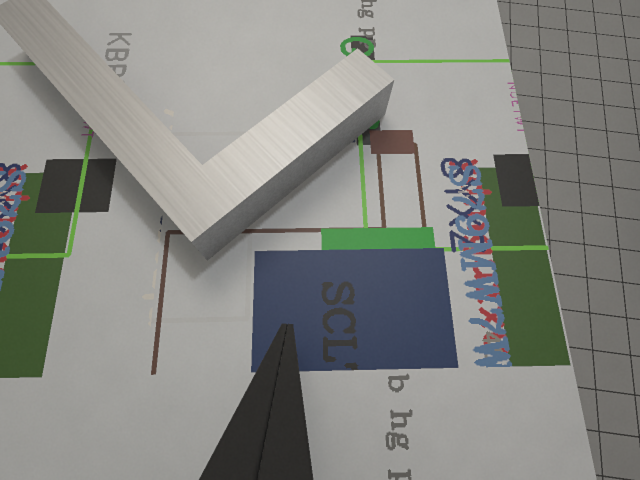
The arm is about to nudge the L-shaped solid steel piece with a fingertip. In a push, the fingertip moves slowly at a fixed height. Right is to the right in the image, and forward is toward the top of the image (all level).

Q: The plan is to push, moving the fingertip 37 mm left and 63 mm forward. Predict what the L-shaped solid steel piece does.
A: It slides along with almost no turn.

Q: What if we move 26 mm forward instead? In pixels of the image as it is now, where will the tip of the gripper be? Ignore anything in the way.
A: (289, 268)

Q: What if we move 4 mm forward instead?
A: (287, 325)

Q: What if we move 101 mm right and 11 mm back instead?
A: (560, 367)

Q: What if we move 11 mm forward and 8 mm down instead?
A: (289, 309)

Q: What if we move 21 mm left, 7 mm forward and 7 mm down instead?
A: (235, 319)
